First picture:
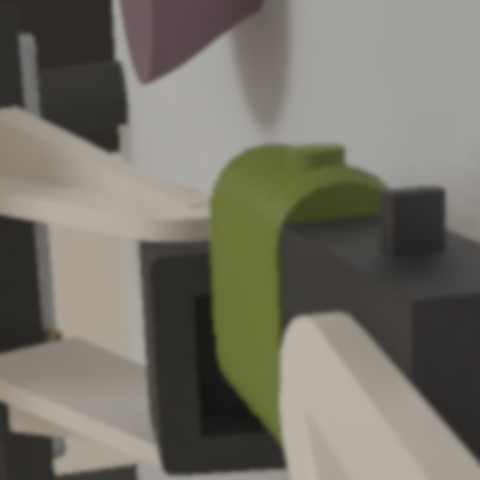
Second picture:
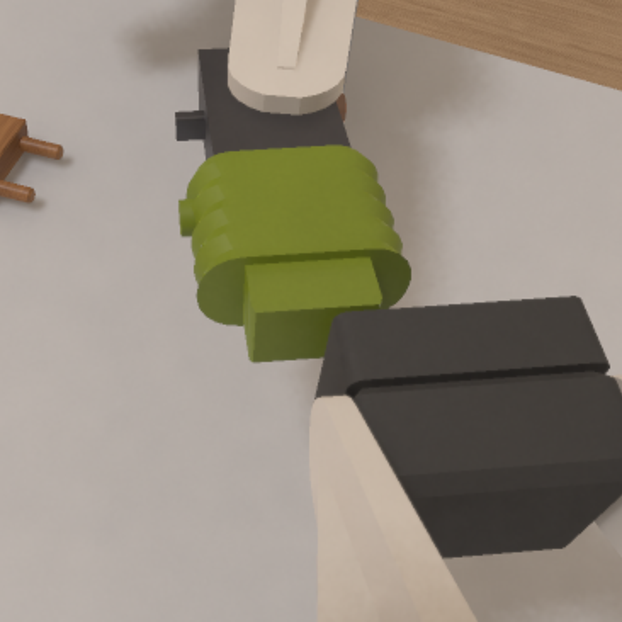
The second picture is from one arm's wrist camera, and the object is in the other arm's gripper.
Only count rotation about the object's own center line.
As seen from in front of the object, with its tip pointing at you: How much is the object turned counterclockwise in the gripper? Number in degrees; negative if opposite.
+1
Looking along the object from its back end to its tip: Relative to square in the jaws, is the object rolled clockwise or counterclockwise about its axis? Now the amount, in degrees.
clockwise, 1 degree
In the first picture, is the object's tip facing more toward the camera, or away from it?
away
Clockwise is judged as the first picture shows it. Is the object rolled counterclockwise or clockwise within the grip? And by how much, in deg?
clockwise, 1 degree
